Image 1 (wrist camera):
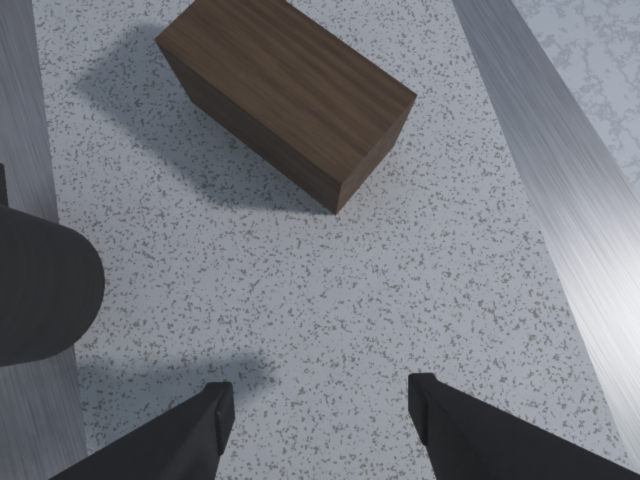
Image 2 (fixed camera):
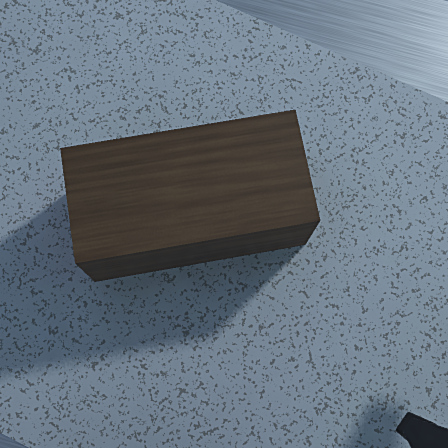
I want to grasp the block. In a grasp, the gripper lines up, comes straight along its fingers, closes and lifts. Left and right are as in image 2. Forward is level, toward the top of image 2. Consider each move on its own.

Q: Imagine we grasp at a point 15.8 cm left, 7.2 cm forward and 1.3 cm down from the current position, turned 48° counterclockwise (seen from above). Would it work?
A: Yes

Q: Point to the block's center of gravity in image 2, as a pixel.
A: (190, 199)

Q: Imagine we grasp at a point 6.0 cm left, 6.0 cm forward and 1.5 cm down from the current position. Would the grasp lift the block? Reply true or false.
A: false

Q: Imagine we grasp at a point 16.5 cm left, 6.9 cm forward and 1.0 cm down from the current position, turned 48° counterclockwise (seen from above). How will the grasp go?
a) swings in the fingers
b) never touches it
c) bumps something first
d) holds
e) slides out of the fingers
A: d

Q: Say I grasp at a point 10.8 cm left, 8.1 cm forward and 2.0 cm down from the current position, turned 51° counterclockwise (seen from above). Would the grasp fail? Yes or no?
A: No

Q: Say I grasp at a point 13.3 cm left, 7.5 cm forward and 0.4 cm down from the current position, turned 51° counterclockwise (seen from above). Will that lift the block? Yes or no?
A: Yes

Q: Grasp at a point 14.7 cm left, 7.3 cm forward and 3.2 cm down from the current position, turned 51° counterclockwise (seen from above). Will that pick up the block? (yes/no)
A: yes

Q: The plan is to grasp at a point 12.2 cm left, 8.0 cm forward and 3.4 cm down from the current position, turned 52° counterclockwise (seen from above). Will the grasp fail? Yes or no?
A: No
